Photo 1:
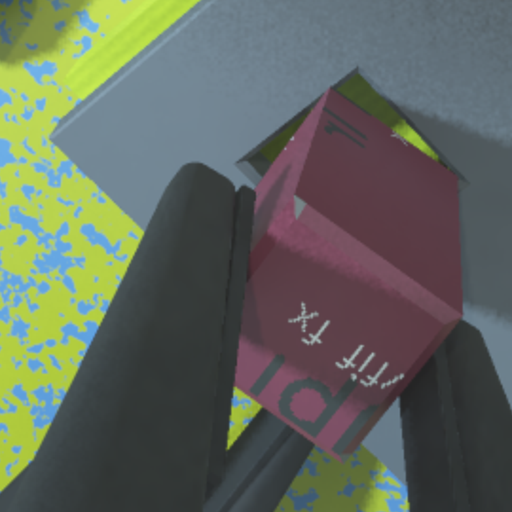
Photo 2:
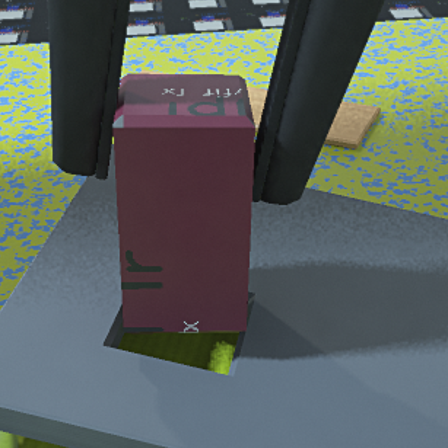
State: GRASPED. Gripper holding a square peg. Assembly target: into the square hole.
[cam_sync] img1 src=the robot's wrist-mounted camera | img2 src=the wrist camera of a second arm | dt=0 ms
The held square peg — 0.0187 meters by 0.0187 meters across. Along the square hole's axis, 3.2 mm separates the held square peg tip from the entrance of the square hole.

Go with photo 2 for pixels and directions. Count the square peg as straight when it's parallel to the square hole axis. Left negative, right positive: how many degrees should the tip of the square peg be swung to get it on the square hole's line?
-7°
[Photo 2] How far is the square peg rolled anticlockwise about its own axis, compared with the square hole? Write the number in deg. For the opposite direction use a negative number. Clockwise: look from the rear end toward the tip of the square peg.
14
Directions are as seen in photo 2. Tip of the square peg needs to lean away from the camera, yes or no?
Yes
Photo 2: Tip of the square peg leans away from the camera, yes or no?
No
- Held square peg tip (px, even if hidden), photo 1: [349, 186]
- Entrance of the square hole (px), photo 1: [351, 173]
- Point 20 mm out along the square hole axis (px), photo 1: [341, 270]
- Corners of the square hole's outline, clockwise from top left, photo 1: [244, 164], [358, 75], [459, 183], [345, 266]
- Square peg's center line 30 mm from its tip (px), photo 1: [324, 307]
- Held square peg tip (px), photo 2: [184, 303]
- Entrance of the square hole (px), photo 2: [183, 318]
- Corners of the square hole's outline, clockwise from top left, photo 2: [143, 271], [249, 295], [228, 370], [110, 342]
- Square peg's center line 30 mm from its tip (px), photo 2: [184, 131]
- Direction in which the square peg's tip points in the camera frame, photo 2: [-0.03, 0.85, 0.53]
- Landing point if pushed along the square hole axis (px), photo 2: [182, 317]
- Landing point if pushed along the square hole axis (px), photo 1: [351, 172]
